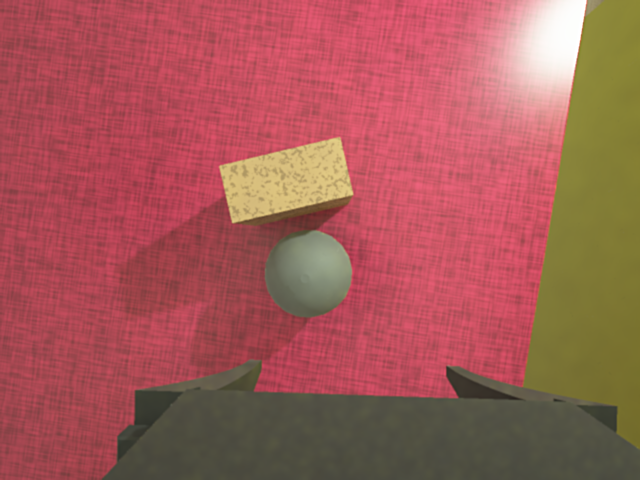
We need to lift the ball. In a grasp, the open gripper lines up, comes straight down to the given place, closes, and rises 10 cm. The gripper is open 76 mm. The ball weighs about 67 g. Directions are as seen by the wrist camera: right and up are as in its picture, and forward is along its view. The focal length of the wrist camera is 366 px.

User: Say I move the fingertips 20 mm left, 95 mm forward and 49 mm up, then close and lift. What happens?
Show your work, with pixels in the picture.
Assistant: Open fingertips: (255, 245) and (367, 247)
Their height above the table: 36 mm
Way in: clear.
The fingers overlap it by 18 mm from their tips.
They meet a corner or a slope.
That's too steep for friction to hold.
Answer: It slips out of the fingers as they lift.

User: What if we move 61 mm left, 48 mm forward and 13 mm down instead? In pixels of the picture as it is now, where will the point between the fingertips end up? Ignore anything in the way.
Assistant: (232, 361)

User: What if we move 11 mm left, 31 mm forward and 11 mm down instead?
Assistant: (325, 367)

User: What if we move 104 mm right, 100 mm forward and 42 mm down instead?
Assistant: (490, 378)

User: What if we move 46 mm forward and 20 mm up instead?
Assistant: (345, 301)

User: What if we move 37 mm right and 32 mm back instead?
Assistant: (476, 402)

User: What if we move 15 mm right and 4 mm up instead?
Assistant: (388, 358)

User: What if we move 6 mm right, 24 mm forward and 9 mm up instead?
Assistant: (360, 330)
